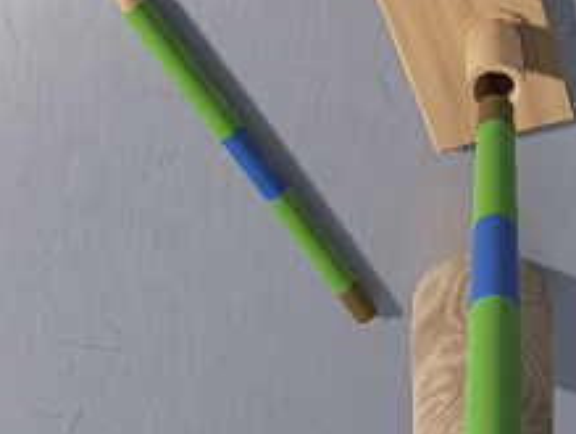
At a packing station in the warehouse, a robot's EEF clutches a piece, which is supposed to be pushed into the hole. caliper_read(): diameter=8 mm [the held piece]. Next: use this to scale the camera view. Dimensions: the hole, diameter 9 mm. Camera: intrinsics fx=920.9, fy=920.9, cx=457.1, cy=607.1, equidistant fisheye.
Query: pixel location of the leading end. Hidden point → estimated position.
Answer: [495, 108]
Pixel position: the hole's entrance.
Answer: [496, 90]
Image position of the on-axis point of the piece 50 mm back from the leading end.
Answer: [495, 226]
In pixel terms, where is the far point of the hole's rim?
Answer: [497, 108]
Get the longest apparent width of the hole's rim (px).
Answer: 40 px
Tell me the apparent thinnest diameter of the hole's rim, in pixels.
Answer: 35 px
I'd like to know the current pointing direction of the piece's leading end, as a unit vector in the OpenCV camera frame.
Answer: [0.03, -0.83, 0.56]
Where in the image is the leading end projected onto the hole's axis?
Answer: [497, 101]
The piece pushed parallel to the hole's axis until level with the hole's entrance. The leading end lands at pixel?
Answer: [495, 97]
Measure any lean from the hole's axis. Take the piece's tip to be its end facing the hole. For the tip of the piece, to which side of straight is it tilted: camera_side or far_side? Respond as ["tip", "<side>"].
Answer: ["tip", "camera_side"]
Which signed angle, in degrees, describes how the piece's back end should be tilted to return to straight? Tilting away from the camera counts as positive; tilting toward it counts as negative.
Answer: -3°
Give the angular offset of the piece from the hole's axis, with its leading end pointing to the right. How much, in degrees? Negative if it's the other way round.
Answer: 1
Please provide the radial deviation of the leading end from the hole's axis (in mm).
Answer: 1.7 mm
